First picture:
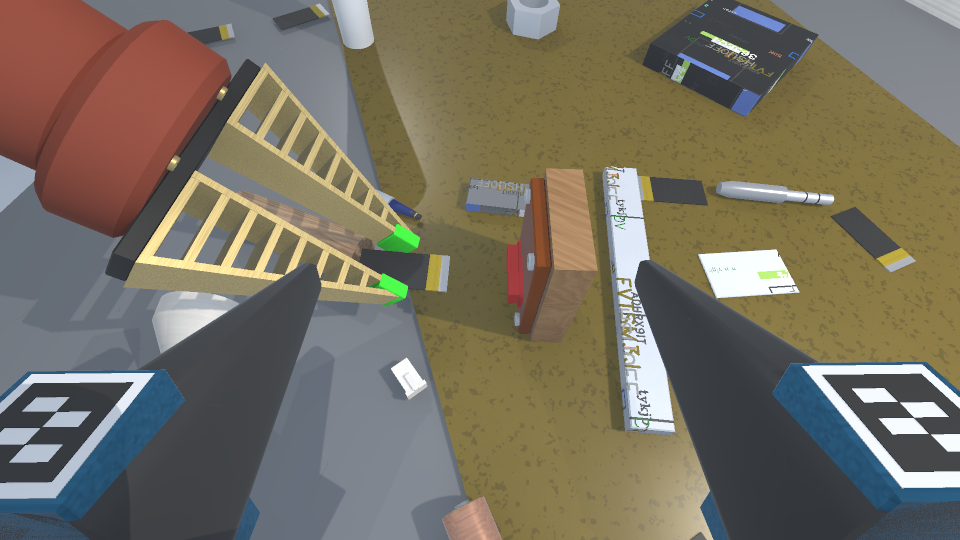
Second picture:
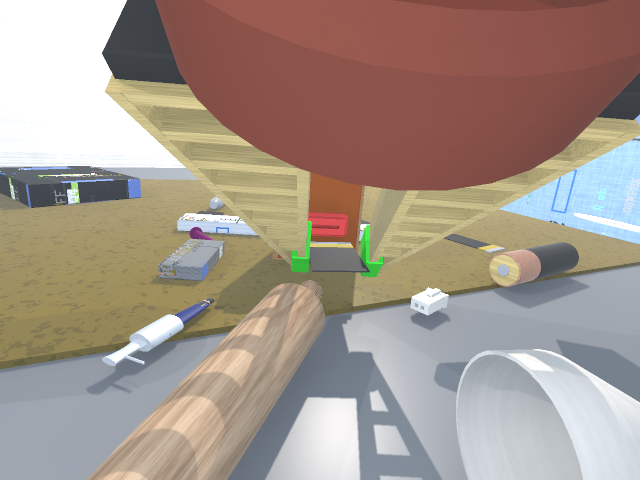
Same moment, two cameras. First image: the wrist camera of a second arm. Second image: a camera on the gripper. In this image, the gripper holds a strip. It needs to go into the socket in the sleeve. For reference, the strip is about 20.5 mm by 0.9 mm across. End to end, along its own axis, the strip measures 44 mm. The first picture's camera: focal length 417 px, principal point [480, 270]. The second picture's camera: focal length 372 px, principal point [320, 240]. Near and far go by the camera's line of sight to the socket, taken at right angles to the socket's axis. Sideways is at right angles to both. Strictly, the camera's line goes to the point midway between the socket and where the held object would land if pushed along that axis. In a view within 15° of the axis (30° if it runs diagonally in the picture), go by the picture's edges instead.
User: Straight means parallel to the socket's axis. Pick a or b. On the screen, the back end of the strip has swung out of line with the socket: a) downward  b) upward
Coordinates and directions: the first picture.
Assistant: b
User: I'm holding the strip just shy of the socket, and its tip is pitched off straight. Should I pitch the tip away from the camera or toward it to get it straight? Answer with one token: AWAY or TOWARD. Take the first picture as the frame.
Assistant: TOWARD
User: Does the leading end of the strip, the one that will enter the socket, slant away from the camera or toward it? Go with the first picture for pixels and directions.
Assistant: away
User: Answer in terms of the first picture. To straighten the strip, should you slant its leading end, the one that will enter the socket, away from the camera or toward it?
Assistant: toward
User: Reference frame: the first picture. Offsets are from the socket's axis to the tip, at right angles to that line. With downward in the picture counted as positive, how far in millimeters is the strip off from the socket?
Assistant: +1.1 mm
